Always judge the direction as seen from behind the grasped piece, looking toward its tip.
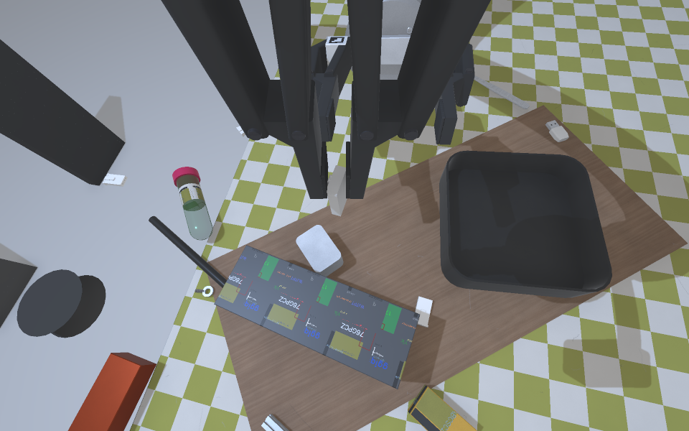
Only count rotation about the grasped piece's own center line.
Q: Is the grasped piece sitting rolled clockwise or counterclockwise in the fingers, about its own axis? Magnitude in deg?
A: clockwise, 18°

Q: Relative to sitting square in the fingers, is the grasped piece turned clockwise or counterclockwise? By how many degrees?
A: clockwise, 18°
